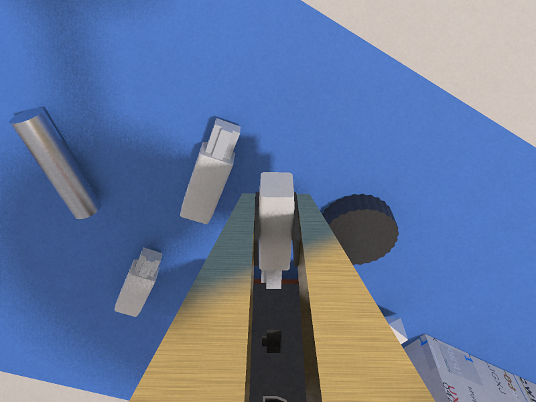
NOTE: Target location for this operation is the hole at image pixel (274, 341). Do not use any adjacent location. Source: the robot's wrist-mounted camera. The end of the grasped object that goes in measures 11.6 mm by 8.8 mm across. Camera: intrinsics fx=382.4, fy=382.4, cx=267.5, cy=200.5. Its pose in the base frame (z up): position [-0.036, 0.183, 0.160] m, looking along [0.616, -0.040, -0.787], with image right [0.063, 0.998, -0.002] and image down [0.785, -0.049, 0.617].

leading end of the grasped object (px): [273, 278]
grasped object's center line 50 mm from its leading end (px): [276, 193]
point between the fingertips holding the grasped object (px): [275, 204]
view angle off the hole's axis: 32°
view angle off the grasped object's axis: 39°
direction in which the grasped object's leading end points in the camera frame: [-0.01, 0.77, 0.64]
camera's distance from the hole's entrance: 19.6 cm
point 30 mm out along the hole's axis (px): [275, 302]
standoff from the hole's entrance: 30 mm
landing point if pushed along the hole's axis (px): [272, 318]
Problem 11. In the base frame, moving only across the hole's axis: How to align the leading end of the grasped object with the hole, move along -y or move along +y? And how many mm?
+y, 1 mm
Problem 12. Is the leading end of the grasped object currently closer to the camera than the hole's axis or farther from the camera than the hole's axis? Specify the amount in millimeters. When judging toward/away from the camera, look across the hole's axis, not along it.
farther, 13 mm
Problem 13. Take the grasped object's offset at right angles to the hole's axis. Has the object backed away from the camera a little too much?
Yes
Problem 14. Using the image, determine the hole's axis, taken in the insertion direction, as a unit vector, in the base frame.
[1.00, -0.08, 0.00]
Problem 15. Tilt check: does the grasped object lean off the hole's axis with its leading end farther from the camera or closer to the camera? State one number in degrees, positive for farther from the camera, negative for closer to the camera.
2
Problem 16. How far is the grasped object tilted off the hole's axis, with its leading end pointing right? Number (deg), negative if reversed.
0
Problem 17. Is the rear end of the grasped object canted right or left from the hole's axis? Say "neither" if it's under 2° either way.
neither
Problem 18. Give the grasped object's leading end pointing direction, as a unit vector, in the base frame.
[1.00, -0.08, -0.03]
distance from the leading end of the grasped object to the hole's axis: 13 mm
